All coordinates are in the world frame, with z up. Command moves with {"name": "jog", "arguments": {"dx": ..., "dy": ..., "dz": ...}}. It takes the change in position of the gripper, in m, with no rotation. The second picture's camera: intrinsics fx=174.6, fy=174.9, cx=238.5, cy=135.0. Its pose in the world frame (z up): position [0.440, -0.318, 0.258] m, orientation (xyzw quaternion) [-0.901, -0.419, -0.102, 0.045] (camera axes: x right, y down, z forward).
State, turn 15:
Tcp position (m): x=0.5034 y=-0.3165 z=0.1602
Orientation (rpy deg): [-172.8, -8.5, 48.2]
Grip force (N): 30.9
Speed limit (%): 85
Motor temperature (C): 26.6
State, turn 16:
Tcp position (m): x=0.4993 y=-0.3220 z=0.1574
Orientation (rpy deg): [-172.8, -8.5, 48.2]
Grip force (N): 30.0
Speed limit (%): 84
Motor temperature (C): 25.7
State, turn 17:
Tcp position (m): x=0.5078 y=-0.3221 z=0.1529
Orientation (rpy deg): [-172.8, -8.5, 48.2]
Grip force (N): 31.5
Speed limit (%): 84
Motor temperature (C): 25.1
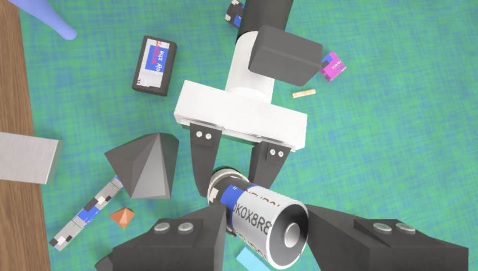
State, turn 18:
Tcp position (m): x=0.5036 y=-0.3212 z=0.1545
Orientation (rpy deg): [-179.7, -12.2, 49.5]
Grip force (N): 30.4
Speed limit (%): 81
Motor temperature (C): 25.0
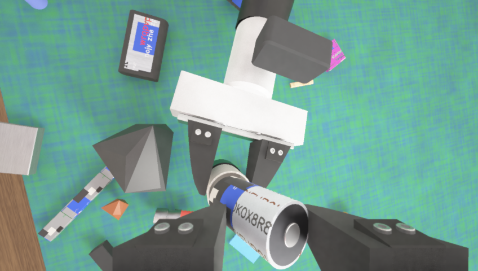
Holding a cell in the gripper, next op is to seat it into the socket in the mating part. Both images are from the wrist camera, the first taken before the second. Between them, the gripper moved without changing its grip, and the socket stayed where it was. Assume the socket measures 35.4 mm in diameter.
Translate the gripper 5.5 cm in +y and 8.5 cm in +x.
{"name": "jog", "arguments": {"dx": 0.0850, "dy": 0.0550, "dz": 0.0000}}
